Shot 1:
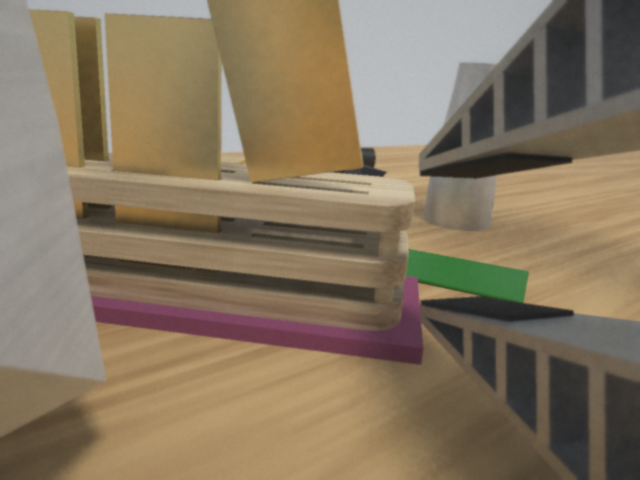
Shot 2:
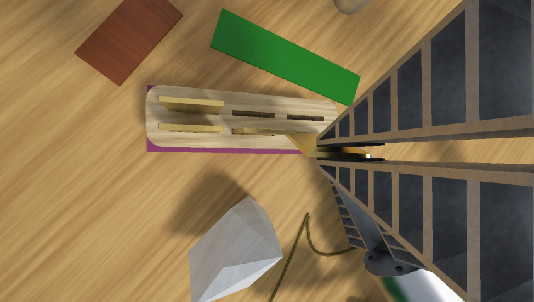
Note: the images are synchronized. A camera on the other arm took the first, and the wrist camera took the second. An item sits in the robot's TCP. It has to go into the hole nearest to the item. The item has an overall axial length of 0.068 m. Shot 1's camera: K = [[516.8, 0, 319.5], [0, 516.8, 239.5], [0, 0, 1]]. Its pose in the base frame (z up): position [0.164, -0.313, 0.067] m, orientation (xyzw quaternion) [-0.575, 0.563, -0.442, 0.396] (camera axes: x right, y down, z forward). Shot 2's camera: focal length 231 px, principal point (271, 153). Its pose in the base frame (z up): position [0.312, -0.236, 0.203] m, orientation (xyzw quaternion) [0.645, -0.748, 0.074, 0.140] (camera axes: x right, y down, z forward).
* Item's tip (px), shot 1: (306, 174)
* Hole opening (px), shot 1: (310, 187)
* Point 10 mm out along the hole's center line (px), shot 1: (312, 150)
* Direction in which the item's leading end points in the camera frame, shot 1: [0.17, 0.90, 0.41]
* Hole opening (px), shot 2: (305, 134)
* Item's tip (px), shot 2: (305, 134)
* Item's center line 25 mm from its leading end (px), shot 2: (314, 140)
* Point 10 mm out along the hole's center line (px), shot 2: (311, 134)
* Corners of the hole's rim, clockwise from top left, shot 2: (286, 131), (323, 133), (323, 137), (285, 136)
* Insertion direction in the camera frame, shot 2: [-0.30, -0.07, 0.95]
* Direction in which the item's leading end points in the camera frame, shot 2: [-0.09, -0.22, 0.97]
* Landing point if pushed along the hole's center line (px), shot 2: (303, 134)
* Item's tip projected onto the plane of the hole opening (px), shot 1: (305, 187)
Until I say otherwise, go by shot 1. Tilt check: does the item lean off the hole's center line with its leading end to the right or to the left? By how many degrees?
Right, 14°
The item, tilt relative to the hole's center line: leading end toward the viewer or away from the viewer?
Away
